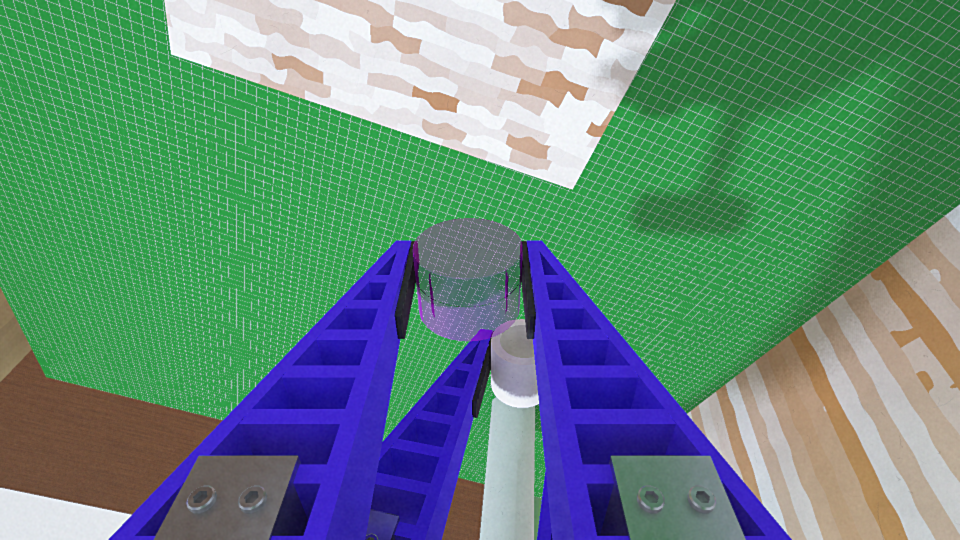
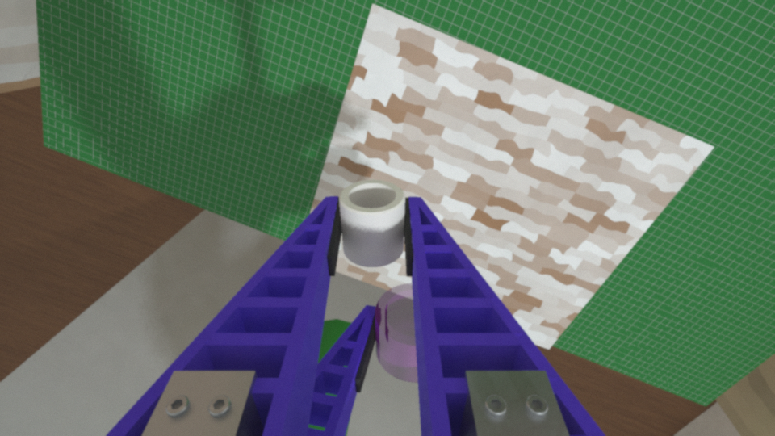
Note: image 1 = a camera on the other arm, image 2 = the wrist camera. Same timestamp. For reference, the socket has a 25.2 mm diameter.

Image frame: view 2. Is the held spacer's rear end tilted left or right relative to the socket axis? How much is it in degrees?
0°

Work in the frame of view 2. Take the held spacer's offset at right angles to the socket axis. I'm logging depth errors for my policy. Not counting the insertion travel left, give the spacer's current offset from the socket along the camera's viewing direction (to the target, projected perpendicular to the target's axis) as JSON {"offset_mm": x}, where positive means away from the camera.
{"offset_mm": 12}

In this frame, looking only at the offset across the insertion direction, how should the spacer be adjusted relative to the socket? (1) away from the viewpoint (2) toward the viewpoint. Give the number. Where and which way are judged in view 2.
2

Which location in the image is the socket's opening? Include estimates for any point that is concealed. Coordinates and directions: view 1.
(469, 305)

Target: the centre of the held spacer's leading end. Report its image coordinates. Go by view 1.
(523, 340)

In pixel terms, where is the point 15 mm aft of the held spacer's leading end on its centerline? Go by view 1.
(521, 368)

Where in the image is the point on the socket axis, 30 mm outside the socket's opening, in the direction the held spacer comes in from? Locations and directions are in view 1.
(471, 368)

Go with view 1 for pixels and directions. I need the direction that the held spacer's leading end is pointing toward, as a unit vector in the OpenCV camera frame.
[-0.01, -0.81, -0.59]

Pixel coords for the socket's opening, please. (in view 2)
(415, 311)

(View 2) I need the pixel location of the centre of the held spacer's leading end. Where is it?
(373, 247)

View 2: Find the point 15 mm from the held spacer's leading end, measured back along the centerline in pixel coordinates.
(372, 216)

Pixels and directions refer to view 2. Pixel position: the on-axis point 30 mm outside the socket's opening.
(419, 256)

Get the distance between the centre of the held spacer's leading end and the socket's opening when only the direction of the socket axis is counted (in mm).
24

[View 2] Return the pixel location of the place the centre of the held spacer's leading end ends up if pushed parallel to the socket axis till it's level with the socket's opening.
(374, 290)

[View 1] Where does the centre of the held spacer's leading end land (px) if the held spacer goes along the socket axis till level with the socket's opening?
(526, 290)
